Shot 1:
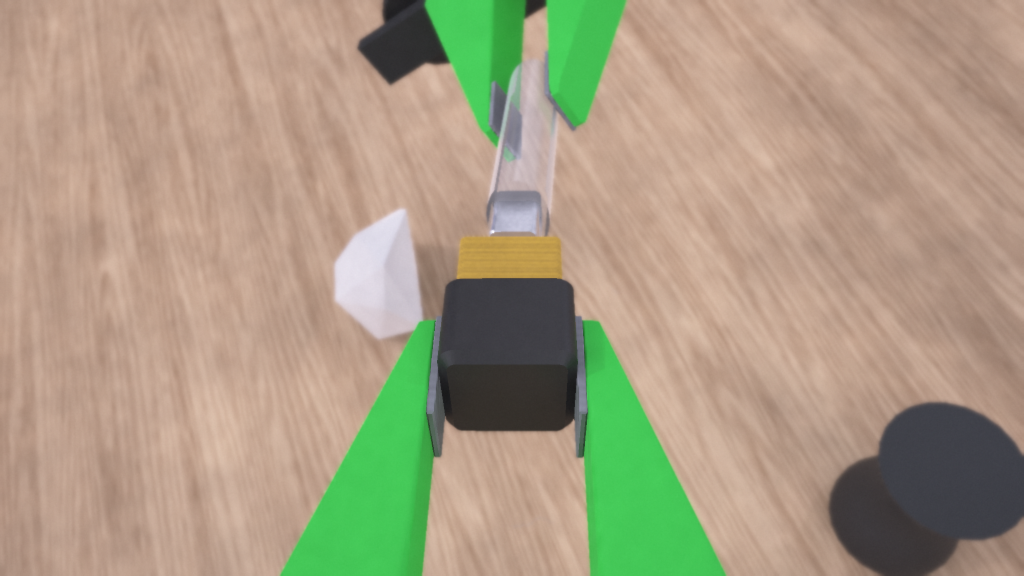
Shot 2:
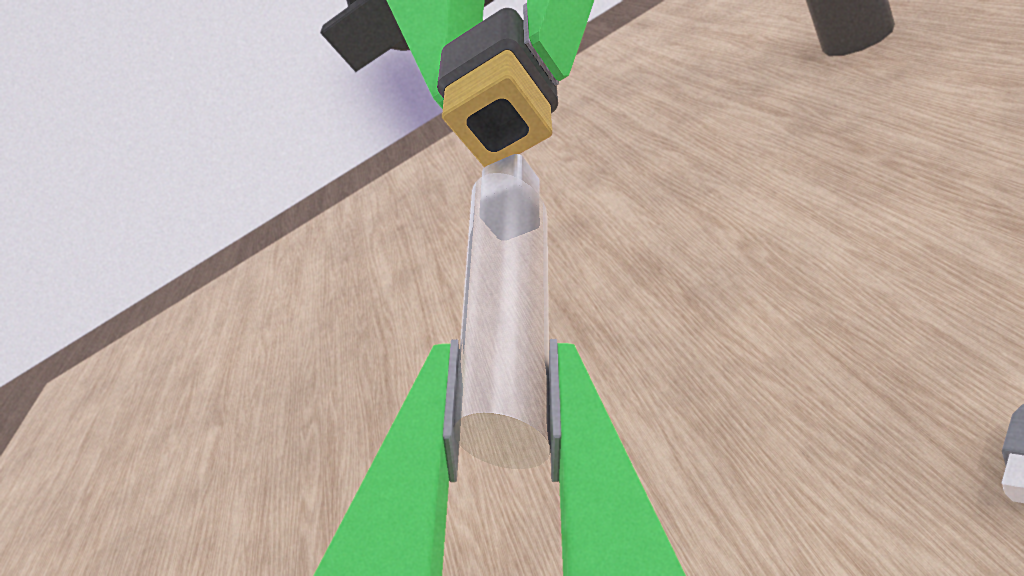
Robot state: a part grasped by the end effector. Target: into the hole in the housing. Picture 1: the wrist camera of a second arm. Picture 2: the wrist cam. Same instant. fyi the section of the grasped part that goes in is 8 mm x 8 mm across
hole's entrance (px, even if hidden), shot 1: (511, 270)
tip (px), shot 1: (514, 249)
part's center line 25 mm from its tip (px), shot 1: (525, 164)
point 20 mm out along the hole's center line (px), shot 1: (513, 187)
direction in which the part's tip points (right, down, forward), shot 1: [-0.09, 0.68, -0.72]
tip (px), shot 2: (511, 174)
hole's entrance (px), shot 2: (497, 126)
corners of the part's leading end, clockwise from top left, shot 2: (479, 168), (519, 150), (542, 181), (503, 197)
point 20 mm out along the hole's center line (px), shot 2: (496, 195)
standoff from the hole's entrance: 0.009 m
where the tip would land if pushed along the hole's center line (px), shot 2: (510, 144)
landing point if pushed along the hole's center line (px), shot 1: (513, 290)

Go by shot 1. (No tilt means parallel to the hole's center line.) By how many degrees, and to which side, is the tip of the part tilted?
4° to the left

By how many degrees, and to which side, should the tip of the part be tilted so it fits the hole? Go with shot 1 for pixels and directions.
4° to the right

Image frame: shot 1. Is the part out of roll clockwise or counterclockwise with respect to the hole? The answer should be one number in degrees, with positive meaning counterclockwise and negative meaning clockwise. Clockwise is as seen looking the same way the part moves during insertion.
-4

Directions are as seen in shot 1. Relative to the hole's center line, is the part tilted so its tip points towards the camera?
yes

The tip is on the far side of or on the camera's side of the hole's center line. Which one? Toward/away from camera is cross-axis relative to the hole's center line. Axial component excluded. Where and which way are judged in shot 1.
far side

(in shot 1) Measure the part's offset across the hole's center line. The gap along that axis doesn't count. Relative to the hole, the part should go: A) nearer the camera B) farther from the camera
A

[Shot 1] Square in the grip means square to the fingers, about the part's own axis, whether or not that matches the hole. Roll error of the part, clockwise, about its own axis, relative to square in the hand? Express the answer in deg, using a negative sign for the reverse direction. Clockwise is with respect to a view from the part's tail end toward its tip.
-29
